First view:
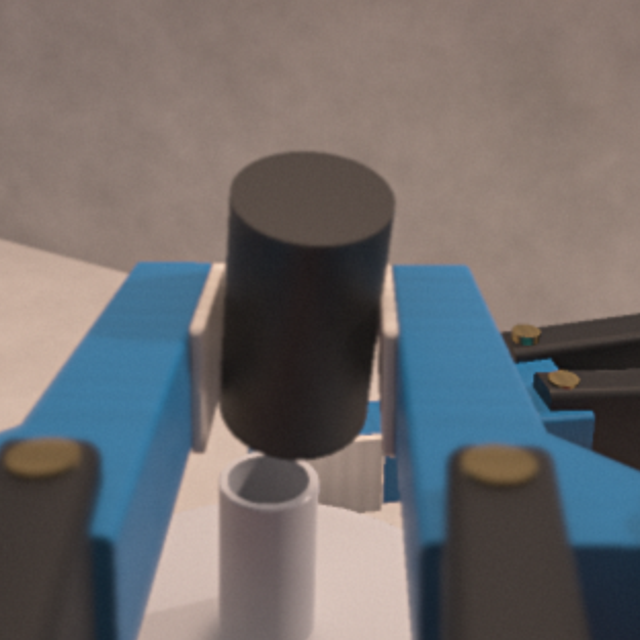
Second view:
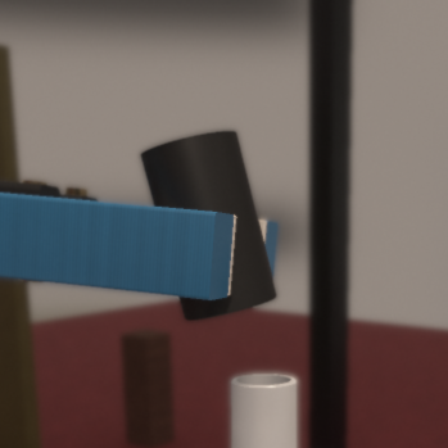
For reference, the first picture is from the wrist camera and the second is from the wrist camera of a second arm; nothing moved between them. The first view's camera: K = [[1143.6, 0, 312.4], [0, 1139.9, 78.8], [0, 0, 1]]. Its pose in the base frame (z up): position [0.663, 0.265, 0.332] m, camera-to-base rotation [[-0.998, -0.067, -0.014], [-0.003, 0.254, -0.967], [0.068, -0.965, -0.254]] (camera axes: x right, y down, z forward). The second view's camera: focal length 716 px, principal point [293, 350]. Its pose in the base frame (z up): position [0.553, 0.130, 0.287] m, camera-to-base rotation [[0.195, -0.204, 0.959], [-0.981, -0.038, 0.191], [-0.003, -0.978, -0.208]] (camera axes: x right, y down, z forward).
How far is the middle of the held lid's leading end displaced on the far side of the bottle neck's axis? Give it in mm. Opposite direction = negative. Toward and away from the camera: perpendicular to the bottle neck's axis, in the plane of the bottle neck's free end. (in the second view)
-1.3
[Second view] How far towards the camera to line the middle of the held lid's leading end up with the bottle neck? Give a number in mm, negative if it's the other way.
-1.3
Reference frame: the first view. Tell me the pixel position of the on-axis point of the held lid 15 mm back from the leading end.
[303, 290]
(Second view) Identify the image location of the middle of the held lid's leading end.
[231, 308]
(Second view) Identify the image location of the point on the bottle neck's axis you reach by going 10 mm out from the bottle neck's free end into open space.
[263, 318]
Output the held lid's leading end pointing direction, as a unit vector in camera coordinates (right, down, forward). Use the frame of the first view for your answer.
[-0.08, 0.88, 0.47]
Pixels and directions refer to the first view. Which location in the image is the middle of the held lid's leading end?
[293, 406]
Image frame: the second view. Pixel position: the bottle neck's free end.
[263, 379]
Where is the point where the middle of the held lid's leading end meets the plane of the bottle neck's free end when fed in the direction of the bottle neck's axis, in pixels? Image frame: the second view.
[232, 381]
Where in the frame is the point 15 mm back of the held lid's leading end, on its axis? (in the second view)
[207, 215]
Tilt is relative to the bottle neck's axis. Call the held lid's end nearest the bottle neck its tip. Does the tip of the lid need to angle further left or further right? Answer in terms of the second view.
Further left
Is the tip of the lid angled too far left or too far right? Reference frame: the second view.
Too far right
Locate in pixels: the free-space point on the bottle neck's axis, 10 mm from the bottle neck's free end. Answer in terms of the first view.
[269, 396]
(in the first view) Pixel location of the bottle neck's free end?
[268, 479]
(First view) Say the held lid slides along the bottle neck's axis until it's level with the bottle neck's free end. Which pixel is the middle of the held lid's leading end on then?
[291, 505]
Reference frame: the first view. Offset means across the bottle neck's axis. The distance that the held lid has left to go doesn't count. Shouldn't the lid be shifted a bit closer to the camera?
No
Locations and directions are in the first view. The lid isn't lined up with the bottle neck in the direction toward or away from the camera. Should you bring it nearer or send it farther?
Farther
